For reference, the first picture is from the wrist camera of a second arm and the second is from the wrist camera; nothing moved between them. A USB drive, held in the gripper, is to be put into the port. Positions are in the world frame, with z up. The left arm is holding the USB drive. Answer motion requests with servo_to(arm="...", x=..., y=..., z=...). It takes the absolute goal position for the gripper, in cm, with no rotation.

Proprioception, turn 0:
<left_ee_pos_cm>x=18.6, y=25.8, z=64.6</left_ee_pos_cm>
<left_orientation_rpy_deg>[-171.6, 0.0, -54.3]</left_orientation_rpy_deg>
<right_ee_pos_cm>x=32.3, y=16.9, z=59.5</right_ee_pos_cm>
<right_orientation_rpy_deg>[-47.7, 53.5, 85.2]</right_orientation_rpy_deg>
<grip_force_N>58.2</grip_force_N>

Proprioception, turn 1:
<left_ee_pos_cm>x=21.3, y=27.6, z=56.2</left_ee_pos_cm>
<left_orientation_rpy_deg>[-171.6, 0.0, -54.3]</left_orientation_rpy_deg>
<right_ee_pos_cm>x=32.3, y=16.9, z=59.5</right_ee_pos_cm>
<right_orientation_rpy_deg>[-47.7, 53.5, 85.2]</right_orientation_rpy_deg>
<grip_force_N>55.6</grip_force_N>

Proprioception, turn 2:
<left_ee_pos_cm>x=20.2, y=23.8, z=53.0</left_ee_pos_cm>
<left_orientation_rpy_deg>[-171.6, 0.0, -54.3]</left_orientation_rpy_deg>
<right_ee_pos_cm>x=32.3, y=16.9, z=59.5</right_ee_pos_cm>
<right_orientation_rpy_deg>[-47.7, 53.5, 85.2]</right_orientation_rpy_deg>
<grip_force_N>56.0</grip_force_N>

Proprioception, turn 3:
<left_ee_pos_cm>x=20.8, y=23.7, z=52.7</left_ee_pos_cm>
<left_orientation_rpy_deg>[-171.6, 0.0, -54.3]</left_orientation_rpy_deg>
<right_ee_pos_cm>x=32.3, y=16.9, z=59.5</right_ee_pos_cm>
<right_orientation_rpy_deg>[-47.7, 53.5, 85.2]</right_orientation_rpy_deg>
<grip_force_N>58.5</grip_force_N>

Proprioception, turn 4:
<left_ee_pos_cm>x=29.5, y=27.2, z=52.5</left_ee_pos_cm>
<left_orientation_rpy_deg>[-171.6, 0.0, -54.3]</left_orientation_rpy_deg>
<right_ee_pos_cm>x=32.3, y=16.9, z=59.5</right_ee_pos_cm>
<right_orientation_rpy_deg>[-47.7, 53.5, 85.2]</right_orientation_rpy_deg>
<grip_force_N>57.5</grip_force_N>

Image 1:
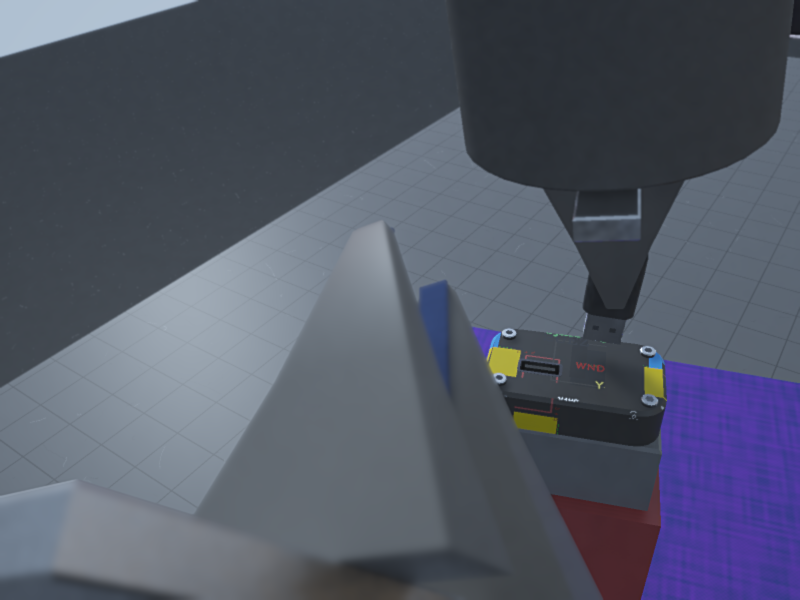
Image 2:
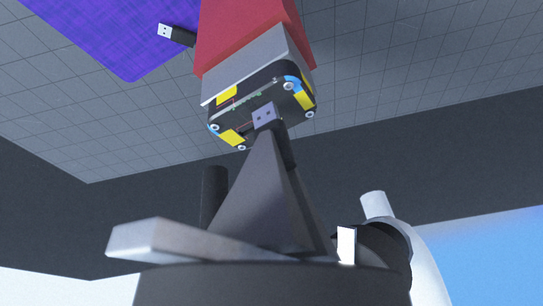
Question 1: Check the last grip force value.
57.5 N
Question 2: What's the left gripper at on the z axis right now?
52.5
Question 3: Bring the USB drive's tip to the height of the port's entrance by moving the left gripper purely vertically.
servo_to(arm="left", x=29.5, y=27.2, z=52.0)
